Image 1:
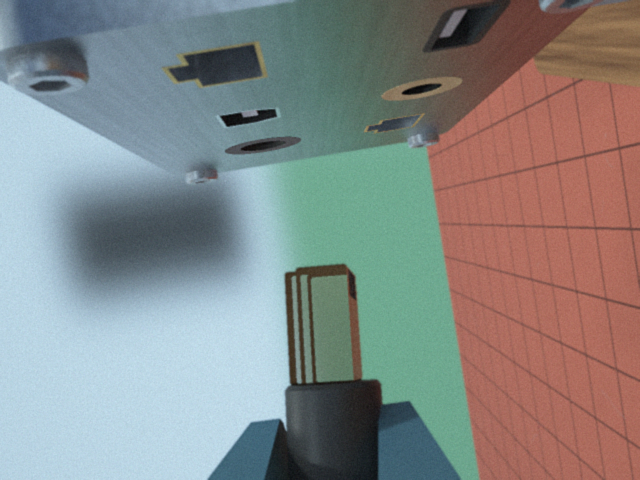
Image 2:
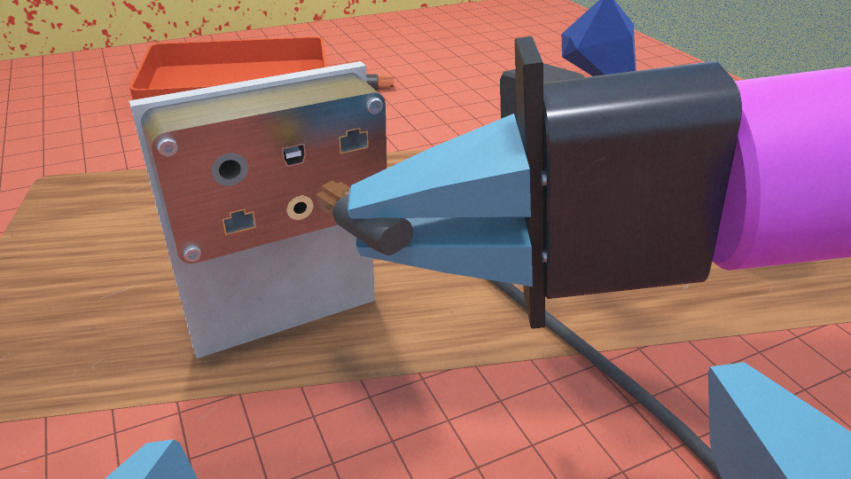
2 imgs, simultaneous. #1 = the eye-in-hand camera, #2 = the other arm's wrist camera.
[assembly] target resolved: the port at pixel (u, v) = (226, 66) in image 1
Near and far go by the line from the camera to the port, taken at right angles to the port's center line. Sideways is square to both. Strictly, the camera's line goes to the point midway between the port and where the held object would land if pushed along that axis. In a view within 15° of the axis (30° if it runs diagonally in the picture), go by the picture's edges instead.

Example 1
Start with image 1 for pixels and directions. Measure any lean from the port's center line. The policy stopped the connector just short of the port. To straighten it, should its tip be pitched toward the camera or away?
Its tip should be pitched toward the camera.
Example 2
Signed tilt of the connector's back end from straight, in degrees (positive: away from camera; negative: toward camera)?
-10°
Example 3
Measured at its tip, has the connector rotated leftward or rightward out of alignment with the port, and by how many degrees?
Rightward, 6°
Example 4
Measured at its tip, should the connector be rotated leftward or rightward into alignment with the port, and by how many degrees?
Leftward, 6°
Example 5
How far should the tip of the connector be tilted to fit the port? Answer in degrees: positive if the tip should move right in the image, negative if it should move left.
-6°
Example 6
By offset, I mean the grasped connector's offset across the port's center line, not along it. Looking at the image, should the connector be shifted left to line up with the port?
Yes
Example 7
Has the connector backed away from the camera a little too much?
Yes
